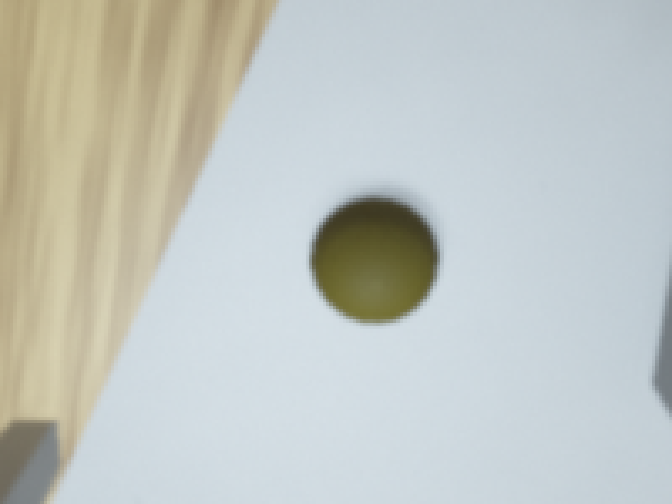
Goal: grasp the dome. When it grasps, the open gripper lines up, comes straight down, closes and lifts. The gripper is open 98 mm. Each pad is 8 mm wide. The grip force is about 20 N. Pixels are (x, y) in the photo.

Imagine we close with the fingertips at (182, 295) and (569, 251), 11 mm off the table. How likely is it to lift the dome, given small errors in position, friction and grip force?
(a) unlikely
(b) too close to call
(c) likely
b
